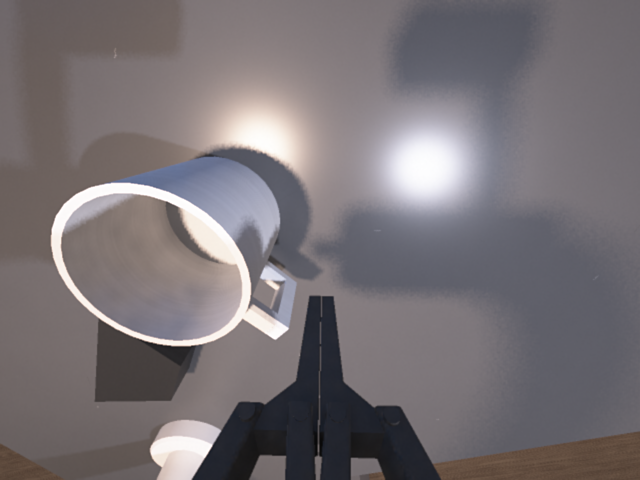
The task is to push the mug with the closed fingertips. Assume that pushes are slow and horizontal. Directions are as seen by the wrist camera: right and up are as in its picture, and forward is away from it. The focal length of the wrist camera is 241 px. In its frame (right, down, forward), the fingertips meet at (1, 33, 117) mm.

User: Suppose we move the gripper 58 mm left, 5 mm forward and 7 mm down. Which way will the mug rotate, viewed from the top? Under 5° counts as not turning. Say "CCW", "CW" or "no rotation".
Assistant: CW

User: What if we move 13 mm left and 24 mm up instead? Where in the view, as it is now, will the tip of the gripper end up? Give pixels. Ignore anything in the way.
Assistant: (293, 258)

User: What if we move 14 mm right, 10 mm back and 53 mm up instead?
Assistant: (352, 194)

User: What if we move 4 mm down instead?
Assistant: (321, 315)

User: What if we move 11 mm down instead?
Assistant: (321, 330)

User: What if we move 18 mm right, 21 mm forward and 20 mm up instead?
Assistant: (352, 262)

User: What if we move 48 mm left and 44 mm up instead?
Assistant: (223, 216)

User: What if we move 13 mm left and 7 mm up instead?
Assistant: (293, 294)
